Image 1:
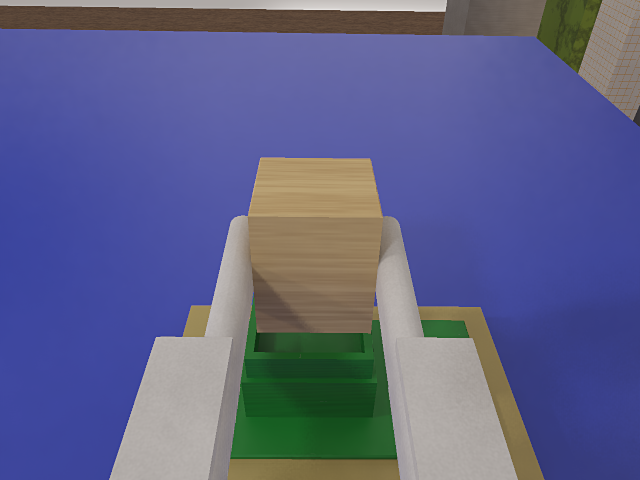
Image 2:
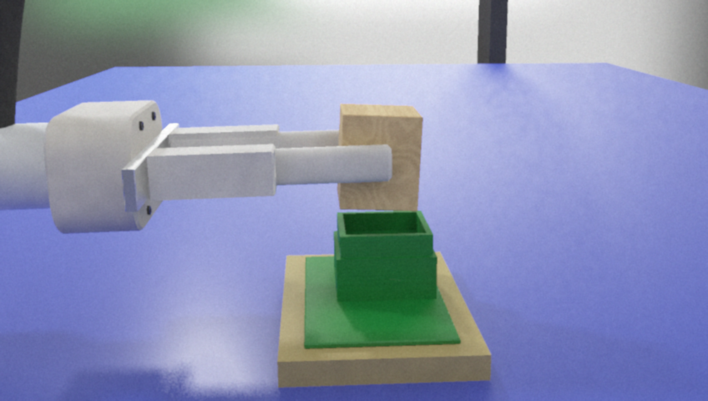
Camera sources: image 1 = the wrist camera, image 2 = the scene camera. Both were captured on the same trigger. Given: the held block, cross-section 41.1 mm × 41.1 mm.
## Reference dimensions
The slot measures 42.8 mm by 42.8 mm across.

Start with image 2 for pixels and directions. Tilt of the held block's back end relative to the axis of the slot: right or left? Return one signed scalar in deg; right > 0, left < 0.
+3
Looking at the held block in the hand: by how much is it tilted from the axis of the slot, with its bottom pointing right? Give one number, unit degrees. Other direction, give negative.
-3
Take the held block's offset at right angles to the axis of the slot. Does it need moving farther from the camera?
Yes.
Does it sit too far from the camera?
No.
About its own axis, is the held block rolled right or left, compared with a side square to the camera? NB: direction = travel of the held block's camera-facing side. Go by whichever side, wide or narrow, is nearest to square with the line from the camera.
right
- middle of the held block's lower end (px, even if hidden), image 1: (314, 296)
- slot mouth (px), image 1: (309, 312)
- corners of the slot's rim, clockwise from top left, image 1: (263, 278), (357, 278), (364, 352), (253, 352)
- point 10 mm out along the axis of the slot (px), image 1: (309, 294)
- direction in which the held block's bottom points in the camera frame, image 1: [-0.01, 0.82, 0.58]
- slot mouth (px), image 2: (382, 222)
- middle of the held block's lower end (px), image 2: (375, 200)
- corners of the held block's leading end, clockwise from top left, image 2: (337, 190), (407, 192), (416, 211), (340, 209)
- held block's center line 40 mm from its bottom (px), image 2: (379, 128)
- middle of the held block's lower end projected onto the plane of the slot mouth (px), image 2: (375, 223)
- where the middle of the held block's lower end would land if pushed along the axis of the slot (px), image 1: (314, 319)
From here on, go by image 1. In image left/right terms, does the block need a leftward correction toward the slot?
Yes
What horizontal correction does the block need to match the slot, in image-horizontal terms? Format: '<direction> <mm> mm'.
left 2 mm
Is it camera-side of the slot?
Yes.
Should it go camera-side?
No.
